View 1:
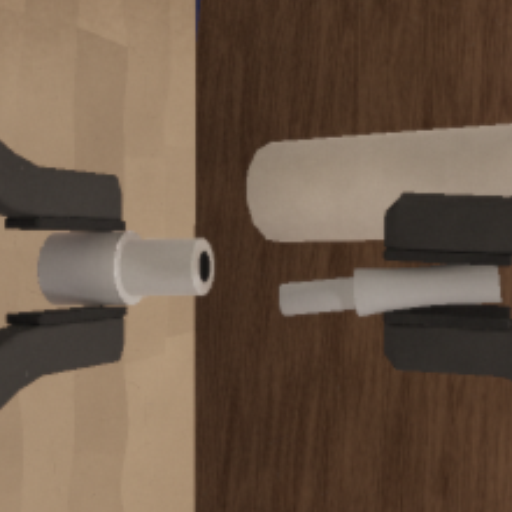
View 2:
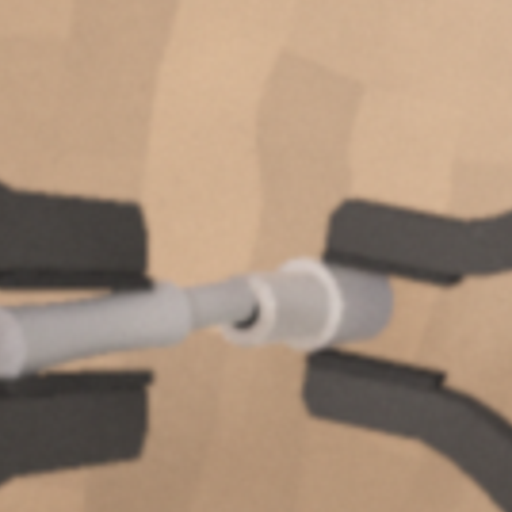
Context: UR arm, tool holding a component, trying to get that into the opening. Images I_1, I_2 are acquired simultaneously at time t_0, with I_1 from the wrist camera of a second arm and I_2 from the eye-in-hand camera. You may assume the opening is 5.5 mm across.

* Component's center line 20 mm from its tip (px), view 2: (105, 324)
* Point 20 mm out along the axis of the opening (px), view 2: (130, 320)
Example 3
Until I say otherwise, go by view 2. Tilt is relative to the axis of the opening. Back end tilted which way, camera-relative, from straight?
Away from the camera.
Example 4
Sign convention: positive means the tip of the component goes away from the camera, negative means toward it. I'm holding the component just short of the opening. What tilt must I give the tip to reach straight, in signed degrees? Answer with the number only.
3
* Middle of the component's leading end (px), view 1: (282, 299)
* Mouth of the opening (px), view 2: (242, 309)
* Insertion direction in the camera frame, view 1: [-1.00, 0.02, 0.09]
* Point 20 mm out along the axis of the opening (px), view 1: (320, 264)
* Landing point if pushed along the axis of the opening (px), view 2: (327, 292)
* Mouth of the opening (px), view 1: (204, 266)
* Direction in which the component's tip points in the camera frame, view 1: [-0.99, 0.10, 0.07]
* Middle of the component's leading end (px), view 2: (239, 299)
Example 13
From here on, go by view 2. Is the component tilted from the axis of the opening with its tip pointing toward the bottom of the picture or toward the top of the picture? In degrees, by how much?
4 degrees up
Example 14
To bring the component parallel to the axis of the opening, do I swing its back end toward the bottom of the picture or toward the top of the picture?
Up
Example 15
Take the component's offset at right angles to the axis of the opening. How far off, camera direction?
13.4 mm too close to the camera.
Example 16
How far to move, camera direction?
13.4 mm away from the camera.
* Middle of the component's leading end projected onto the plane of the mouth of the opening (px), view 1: (175, 301)
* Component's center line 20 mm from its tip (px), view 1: (412, 287)
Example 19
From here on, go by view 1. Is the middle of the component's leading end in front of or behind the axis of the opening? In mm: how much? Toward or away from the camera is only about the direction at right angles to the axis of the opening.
12.3 mm in front
